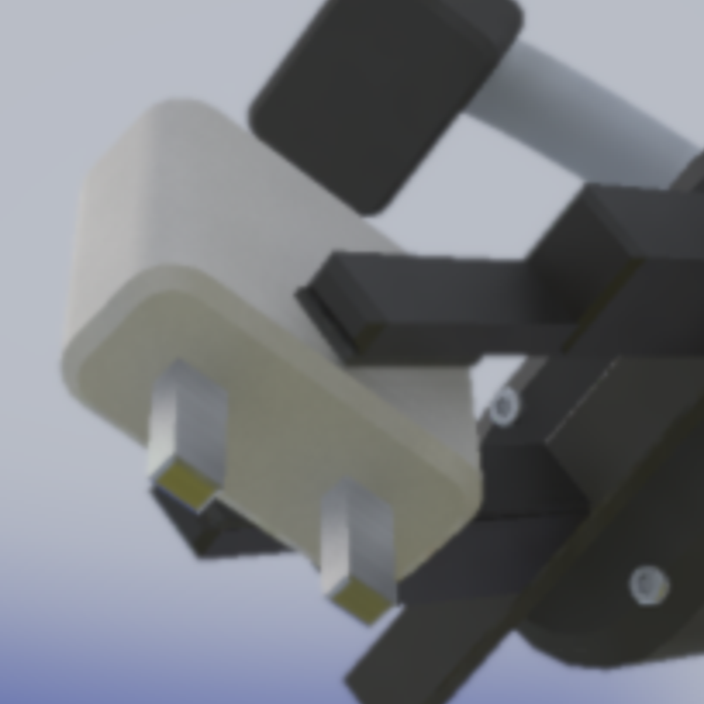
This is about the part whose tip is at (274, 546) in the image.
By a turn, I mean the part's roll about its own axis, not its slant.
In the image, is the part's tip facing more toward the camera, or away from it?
toward
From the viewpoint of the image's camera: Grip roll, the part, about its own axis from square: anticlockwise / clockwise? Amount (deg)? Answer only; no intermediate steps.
7° clockwise
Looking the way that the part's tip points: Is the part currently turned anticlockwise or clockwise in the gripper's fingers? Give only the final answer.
anticlockwise
